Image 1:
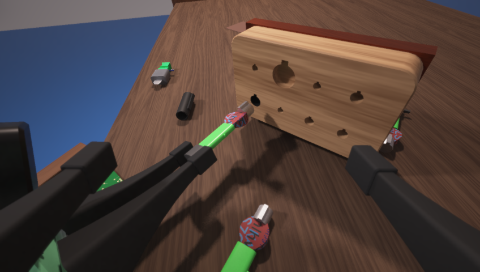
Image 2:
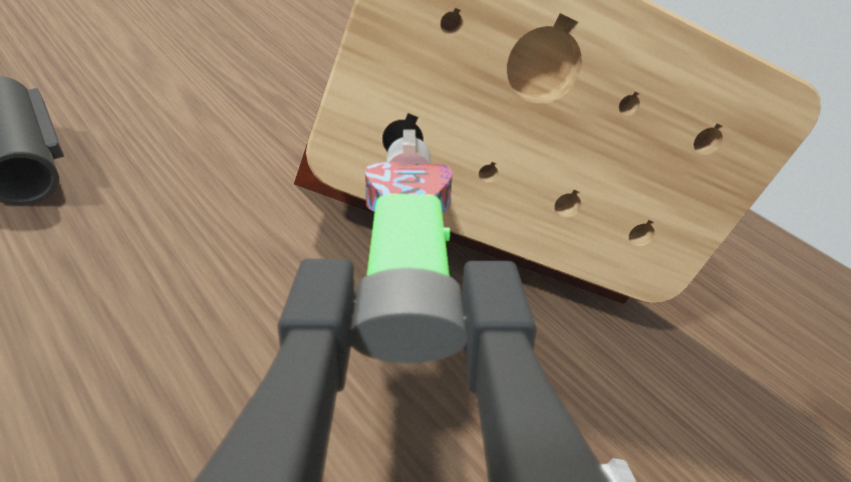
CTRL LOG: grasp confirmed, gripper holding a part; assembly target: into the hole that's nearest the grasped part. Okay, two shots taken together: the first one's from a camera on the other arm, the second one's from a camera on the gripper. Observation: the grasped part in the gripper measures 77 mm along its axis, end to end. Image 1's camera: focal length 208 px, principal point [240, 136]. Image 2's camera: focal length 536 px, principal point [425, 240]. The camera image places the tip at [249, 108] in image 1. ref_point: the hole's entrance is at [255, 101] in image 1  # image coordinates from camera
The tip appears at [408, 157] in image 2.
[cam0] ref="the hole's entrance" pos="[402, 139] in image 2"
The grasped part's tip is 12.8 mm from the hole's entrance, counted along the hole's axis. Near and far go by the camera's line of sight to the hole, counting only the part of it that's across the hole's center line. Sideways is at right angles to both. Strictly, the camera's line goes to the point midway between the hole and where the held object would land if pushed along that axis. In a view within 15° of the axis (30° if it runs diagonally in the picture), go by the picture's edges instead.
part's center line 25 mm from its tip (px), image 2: [408, 194]

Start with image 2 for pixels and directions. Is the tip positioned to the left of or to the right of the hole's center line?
right

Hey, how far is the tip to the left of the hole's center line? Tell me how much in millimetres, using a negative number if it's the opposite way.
-2
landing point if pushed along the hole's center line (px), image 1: [256, 101]

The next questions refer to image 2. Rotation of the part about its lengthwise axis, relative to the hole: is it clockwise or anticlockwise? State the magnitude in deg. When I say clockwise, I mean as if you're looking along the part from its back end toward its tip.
22° anticlockwise

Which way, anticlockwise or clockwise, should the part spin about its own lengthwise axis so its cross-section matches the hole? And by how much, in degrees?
22° clockwise
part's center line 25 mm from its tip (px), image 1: [233, 122]
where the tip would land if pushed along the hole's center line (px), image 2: [408, 141]
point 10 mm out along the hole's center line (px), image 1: [249, 106]

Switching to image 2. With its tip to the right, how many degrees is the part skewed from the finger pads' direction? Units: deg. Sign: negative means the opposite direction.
0

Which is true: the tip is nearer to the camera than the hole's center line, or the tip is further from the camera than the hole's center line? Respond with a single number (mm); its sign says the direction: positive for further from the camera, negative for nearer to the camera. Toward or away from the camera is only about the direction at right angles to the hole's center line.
1
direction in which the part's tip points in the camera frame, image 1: [0.61, -0.59, 0.54]
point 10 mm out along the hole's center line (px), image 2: [402, 151]
